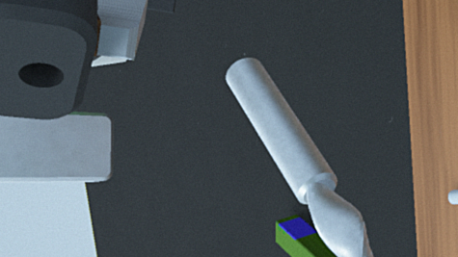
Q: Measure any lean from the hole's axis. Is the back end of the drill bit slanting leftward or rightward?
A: It slants rightward.
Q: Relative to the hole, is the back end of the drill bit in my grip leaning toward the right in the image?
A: Yes
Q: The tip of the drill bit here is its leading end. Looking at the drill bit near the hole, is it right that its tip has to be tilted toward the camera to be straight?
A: Yes
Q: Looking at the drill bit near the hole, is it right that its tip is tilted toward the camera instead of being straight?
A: No
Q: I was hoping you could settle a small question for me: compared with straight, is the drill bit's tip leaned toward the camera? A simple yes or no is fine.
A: No
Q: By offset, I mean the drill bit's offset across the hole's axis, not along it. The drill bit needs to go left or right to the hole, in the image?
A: Left
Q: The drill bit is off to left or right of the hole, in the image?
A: Right
